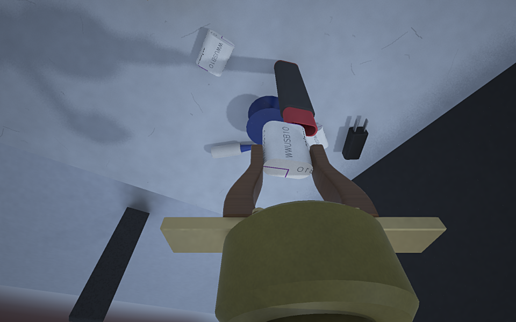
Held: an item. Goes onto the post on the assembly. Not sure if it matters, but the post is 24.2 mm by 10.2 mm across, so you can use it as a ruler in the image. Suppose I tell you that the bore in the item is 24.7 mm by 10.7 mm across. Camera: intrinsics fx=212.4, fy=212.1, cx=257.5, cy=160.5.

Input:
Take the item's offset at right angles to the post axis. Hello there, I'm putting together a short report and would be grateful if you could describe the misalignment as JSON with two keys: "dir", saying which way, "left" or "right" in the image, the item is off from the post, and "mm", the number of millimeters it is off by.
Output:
{"dir": "left", "mm": 12.4}

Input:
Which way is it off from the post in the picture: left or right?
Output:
Left

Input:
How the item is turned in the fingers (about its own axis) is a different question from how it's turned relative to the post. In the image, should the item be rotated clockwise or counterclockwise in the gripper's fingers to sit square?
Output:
counterclockwise

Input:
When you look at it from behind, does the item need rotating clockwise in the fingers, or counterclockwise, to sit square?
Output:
counterclockwise

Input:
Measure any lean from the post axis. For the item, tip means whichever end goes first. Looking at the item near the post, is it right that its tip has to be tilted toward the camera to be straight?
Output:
No

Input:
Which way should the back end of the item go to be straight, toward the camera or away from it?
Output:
Toward the camera, by 3°.

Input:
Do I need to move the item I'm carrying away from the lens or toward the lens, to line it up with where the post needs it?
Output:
I need to move it away from the lens.
